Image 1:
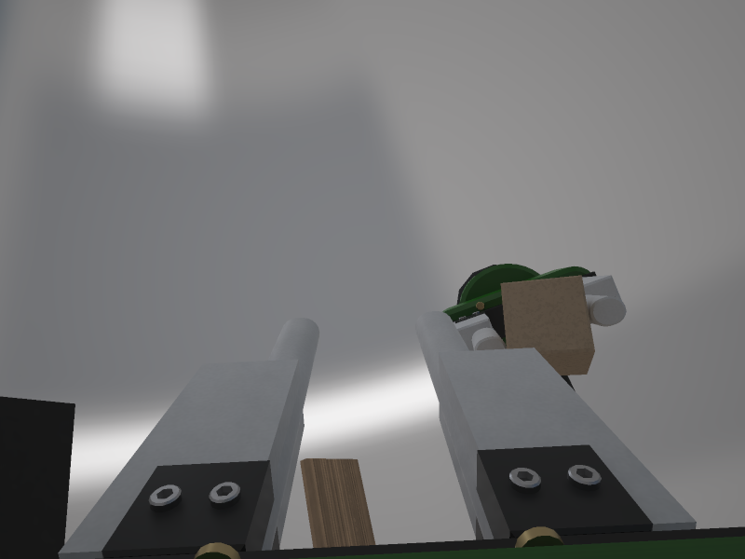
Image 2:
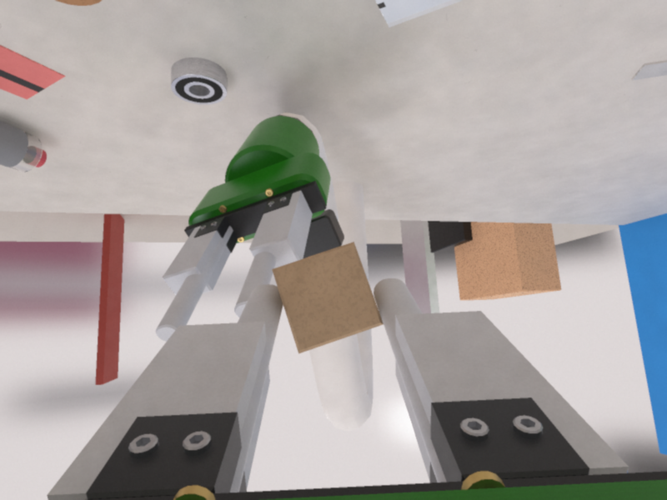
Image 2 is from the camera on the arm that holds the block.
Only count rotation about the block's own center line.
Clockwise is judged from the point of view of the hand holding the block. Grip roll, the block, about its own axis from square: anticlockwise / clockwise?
Anticlockwise
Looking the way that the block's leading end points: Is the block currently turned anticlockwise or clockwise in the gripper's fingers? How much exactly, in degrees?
16 deg anticlockwise
